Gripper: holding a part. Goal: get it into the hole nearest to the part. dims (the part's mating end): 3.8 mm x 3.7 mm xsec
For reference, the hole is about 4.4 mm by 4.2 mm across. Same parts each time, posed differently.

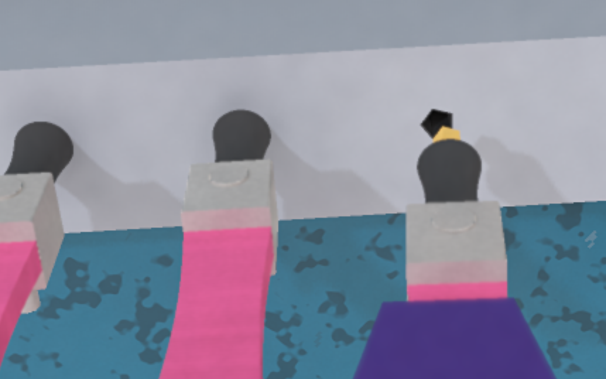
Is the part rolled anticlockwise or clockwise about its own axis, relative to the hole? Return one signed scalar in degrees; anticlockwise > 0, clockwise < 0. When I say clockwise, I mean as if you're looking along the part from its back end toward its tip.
1
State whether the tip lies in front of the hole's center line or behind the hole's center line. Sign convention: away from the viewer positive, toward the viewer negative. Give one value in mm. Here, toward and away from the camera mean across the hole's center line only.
-3.0
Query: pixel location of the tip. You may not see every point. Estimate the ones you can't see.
[447, 138]

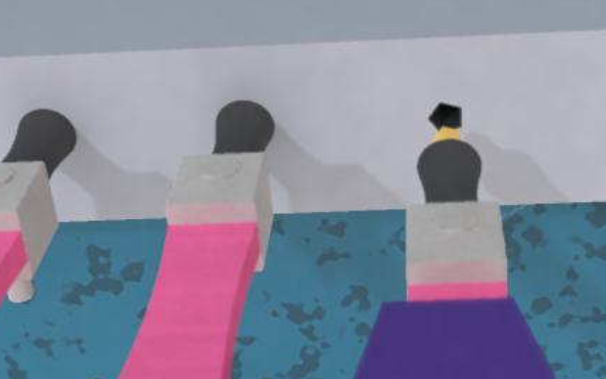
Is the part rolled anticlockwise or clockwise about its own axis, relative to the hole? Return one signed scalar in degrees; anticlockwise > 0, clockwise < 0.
0
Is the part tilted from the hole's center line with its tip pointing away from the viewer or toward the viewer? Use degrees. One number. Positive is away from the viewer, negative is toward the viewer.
0
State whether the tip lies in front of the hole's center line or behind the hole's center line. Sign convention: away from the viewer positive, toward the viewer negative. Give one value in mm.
0.0
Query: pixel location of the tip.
[447, 138]

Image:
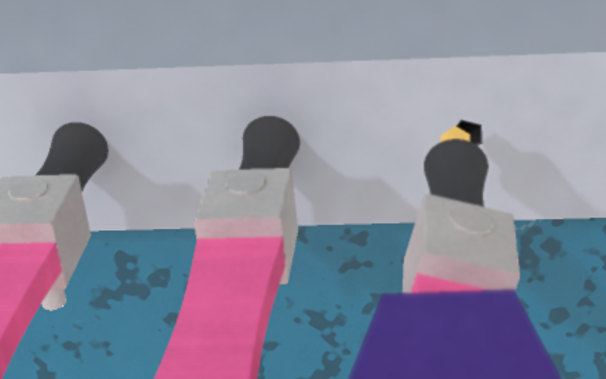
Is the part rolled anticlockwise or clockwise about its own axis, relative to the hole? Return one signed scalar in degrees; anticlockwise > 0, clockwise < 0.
-17
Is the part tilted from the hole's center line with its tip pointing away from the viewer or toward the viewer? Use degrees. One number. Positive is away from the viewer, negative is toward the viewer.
0
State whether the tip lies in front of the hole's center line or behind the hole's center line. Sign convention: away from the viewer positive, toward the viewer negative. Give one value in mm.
-4.2
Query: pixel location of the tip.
[455, 138]

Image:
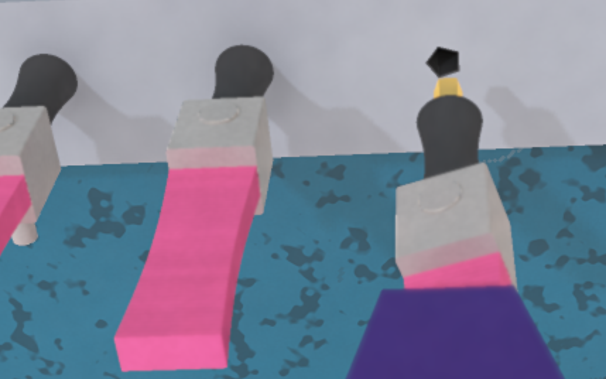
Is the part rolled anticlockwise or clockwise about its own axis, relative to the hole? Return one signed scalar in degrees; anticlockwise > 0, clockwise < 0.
17
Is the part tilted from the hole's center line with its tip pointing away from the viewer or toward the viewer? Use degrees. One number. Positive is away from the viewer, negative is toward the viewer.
-5
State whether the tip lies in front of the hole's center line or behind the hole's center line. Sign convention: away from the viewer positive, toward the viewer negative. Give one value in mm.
-2.0
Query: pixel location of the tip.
[447, 88]

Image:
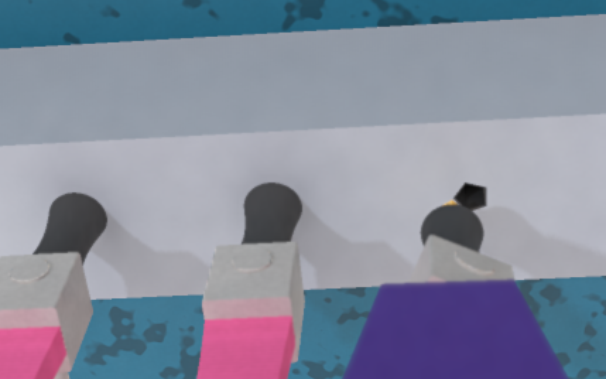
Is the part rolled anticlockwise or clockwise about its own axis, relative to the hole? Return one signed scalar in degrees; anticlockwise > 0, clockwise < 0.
-25
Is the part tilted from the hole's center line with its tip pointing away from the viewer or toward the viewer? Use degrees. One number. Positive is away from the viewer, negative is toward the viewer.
11
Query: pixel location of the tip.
[450, 213]

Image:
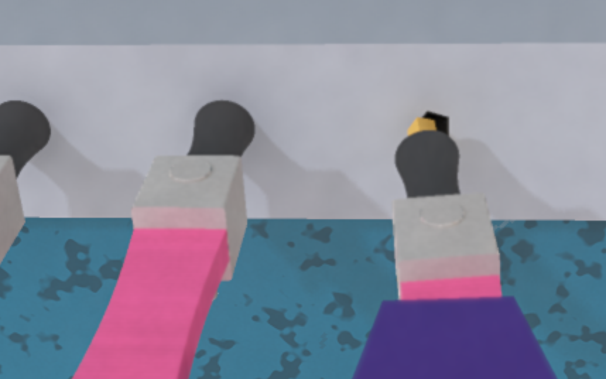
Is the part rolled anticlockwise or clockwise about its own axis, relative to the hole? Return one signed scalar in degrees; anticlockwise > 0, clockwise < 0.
2
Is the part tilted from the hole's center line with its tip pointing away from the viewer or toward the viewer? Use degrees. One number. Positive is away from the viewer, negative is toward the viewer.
-1
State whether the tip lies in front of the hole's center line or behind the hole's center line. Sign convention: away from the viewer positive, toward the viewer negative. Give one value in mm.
0.1
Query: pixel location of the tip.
[422, 128]

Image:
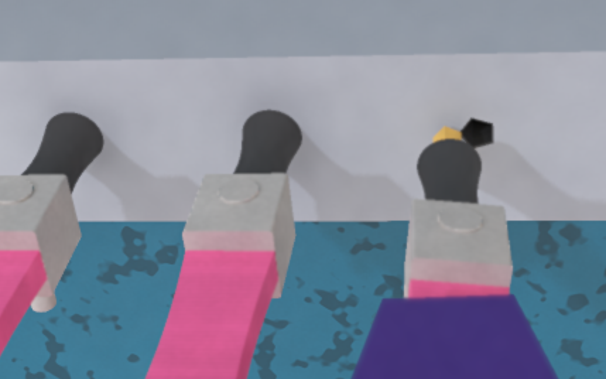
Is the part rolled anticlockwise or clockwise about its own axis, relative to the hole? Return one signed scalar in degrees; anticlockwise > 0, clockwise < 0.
-8
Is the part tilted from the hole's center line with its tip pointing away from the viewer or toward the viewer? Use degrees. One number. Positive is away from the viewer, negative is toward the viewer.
4
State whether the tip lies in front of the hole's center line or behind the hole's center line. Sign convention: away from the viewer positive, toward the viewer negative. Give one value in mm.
0.0
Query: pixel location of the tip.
[447, 138]

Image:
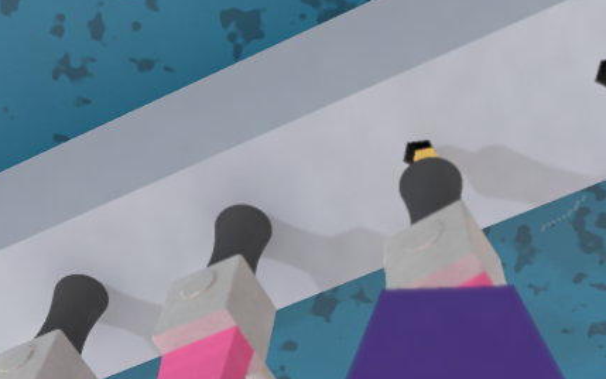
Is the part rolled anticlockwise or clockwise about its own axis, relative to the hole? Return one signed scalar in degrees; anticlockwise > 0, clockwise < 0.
4
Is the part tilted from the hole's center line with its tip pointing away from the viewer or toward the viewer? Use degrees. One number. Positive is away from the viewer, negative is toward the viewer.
2
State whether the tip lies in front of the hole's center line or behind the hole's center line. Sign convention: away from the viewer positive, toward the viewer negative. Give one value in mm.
-0.6
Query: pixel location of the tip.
[426, 159]
